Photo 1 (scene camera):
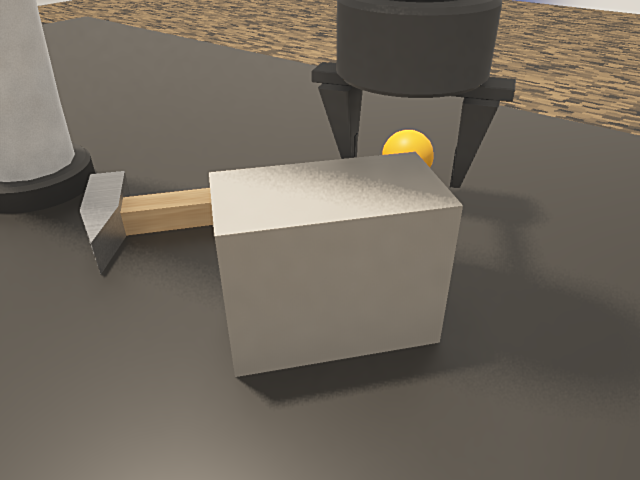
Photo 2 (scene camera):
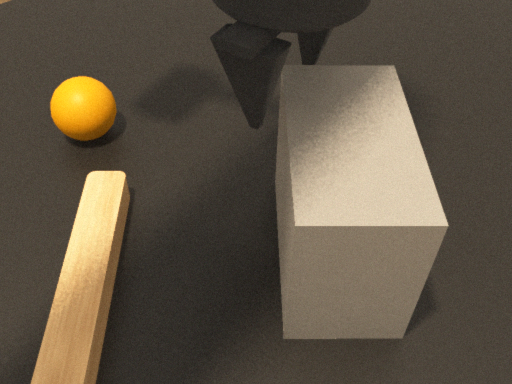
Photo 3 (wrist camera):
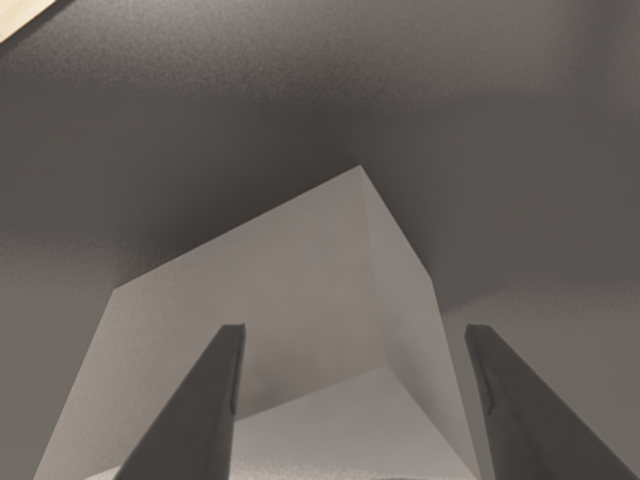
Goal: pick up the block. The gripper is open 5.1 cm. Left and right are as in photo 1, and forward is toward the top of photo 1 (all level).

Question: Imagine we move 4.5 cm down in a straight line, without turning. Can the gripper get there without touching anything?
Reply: No
